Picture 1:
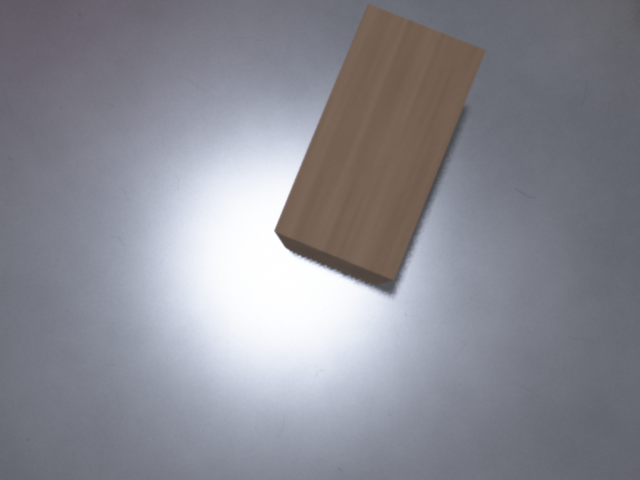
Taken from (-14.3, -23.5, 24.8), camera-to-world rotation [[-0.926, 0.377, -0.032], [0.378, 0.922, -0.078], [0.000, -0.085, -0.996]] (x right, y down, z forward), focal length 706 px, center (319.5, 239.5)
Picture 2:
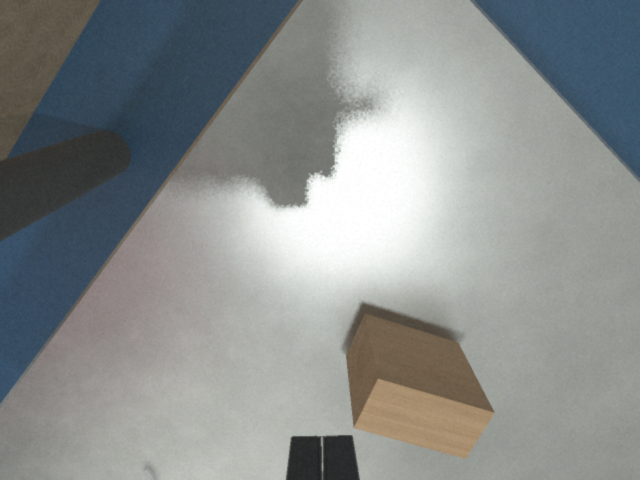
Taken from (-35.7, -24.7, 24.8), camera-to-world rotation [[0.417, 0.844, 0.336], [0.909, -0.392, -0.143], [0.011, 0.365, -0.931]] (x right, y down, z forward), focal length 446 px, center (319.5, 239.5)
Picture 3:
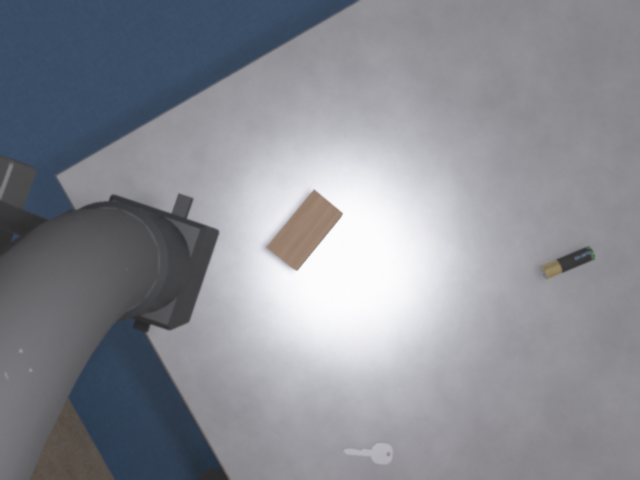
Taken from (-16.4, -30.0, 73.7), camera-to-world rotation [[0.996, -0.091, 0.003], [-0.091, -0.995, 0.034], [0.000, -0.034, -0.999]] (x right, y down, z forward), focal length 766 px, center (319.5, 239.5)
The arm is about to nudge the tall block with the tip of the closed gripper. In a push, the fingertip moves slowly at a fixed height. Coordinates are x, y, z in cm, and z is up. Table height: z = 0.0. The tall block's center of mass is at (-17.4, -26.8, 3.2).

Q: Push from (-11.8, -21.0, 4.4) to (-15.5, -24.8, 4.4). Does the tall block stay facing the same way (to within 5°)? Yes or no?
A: Yes
